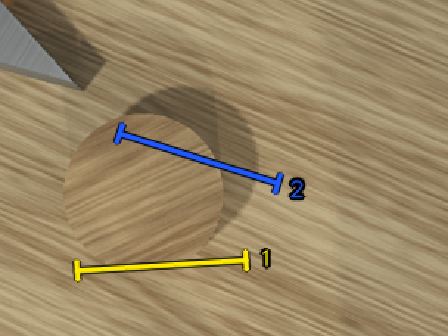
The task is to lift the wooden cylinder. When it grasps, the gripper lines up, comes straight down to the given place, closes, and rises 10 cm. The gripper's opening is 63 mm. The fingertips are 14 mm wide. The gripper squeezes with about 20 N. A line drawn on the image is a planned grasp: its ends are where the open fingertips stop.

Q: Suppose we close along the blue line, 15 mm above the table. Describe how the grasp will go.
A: A finger hits the wooden cylinder on the way in.
